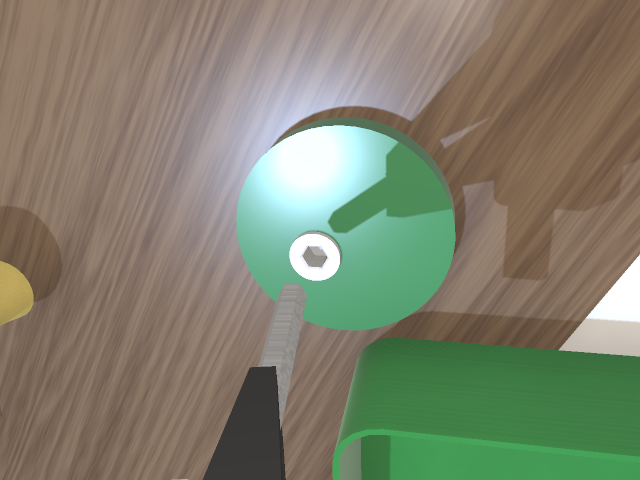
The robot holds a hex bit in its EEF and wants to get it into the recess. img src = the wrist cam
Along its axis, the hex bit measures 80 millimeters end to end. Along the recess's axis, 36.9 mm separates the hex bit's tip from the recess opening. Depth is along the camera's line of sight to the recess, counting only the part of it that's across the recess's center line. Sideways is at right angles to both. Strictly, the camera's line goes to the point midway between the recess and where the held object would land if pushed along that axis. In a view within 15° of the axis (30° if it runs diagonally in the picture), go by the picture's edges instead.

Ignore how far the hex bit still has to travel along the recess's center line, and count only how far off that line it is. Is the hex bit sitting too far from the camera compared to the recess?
No

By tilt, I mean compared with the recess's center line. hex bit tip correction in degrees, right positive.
7
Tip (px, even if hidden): (292, 294)
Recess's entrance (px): (314, 257)
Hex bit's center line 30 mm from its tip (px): (280, 344)
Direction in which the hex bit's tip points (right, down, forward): [0.07, -0.40, 0.91]
